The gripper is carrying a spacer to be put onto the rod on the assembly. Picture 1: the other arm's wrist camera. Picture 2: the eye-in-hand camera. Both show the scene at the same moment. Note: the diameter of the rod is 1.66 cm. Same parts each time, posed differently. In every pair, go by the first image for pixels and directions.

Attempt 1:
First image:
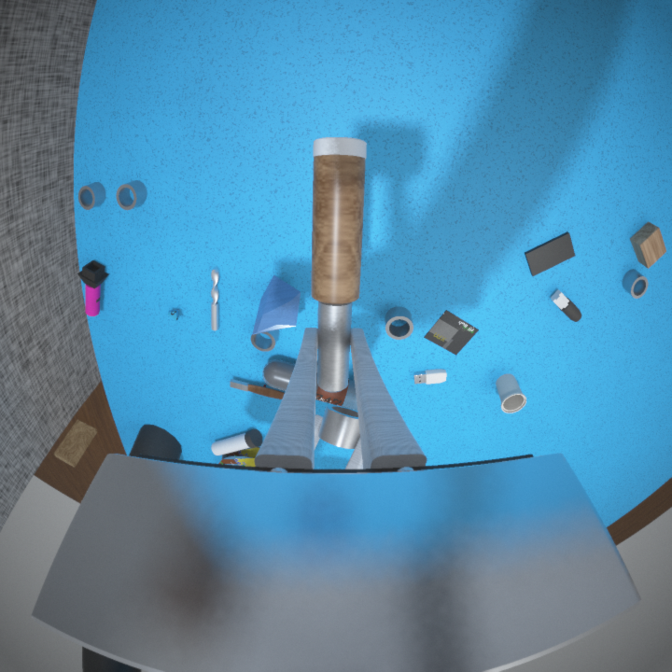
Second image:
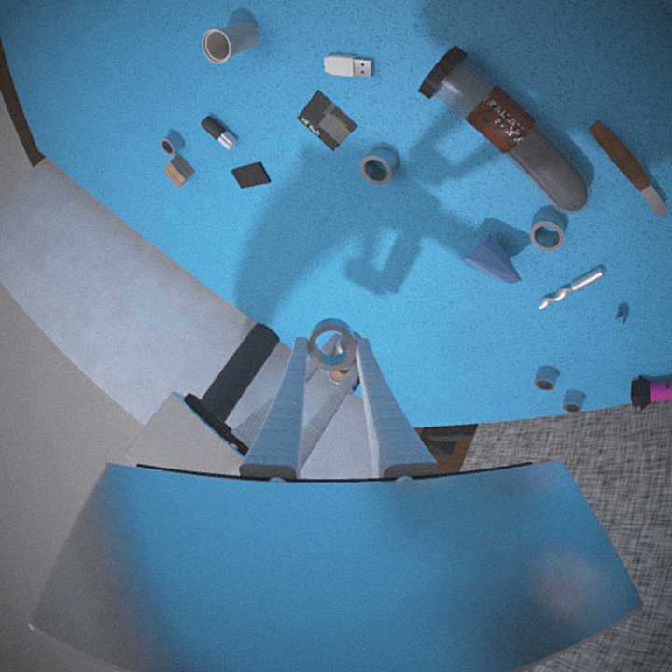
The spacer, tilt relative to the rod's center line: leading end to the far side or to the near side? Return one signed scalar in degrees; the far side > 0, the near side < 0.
25.3

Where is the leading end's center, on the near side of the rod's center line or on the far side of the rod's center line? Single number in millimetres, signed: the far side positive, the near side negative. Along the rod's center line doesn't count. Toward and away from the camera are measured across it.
-6.6
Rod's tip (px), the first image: (332, 386)
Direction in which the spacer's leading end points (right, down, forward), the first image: [0.28, -0.96, 0.03]

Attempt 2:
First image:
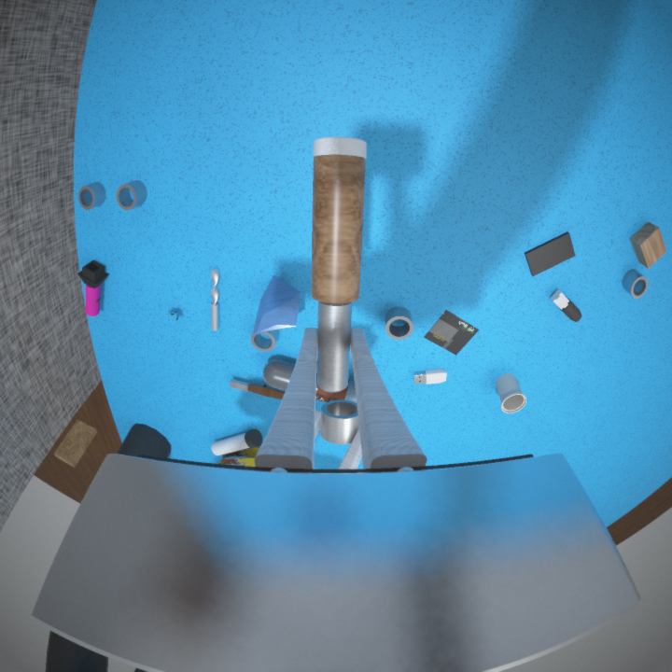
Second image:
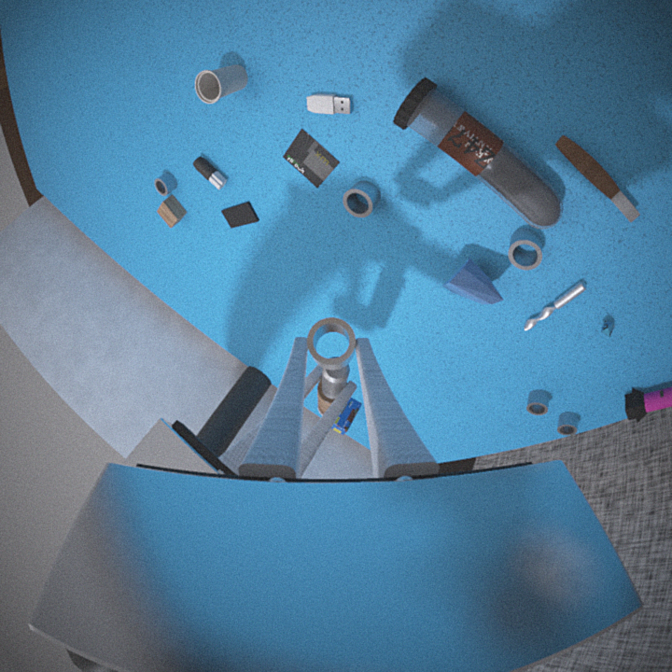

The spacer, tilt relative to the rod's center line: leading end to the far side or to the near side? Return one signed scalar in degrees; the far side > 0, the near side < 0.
9.4

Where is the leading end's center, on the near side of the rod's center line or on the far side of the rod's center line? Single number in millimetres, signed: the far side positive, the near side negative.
3.9
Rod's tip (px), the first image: (332, 386)
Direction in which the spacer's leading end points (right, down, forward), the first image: [0.03, -0.97, -0.24]

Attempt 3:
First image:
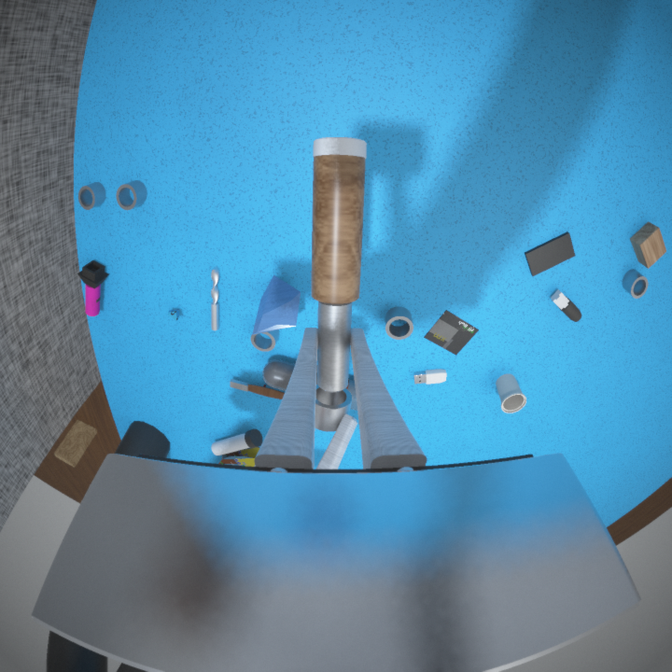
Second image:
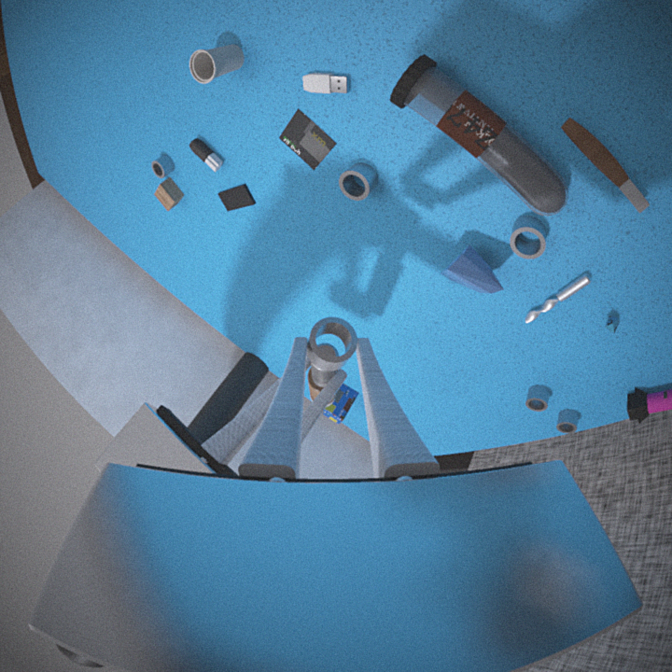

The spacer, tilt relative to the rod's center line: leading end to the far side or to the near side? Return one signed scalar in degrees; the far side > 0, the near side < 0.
-4.0

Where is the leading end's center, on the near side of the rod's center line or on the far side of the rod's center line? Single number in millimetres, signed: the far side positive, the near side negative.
2.2
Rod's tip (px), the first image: (332, 386)
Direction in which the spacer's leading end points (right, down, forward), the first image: [0.13, -0.88, -0.46]

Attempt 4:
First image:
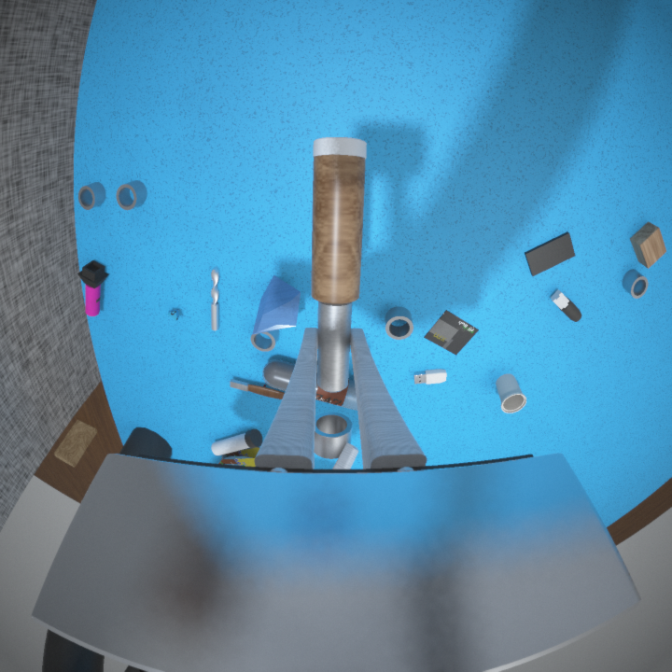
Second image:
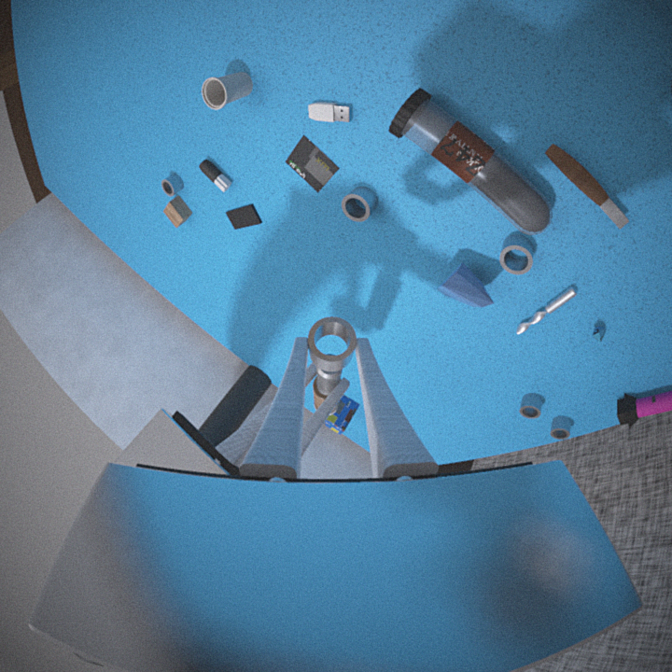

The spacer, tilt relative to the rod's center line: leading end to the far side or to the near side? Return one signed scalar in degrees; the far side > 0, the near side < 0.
0.0

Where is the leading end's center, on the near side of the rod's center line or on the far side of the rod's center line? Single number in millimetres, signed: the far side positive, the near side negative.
0.0
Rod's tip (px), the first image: (332, 386)
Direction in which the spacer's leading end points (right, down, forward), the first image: [0.03, -0.92, -0.40]
